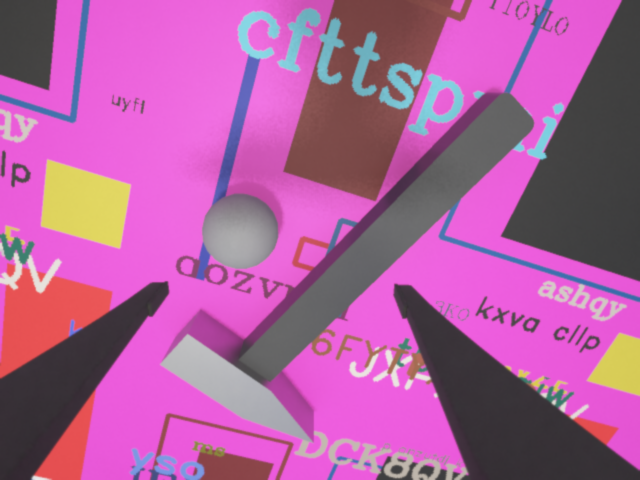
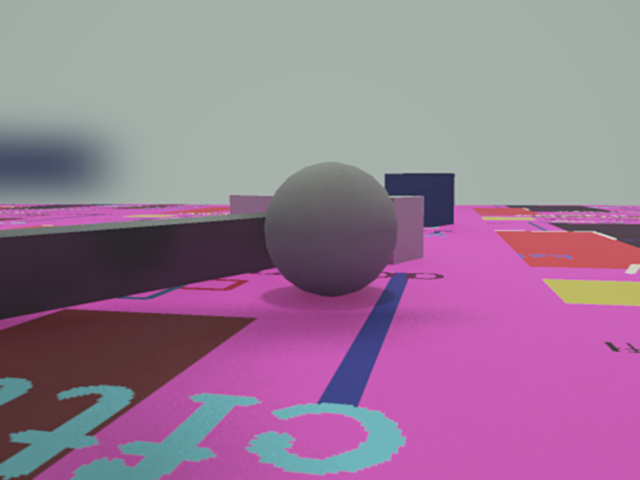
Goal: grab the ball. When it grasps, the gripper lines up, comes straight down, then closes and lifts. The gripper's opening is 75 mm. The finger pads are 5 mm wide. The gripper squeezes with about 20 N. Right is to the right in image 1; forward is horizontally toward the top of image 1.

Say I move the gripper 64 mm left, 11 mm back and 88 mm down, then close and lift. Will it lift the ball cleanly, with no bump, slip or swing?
No.
